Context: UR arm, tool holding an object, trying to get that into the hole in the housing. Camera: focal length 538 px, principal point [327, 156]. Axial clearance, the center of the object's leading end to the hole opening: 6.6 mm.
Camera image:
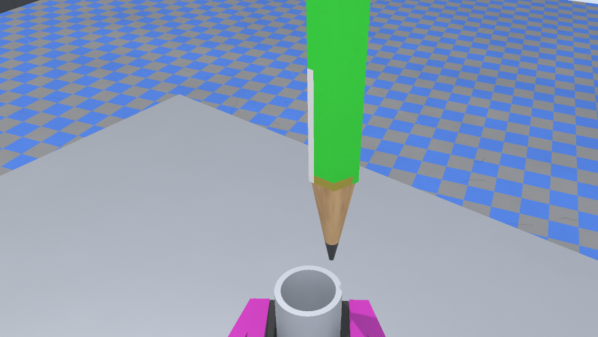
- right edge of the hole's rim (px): [335, 289]
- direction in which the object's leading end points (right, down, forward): [-0.01, 0.77, 0.64]
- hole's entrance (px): [308, 289]
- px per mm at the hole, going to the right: 5.1
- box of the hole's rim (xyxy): [280, 269, 335, 311]
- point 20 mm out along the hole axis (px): [307, 209]

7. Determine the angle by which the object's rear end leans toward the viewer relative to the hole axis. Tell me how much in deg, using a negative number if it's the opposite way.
7

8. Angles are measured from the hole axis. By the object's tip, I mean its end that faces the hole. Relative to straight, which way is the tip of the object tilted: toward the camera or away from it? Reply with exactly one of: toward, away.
away
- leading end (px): [331, 258]
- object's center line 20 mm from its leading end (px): [333, 181]
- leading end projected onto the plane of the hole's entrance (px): [330, 283]
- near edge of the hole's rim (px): [307, 311]

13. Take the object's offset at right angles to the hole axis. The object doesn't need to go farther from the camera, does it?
No, it doesn't.
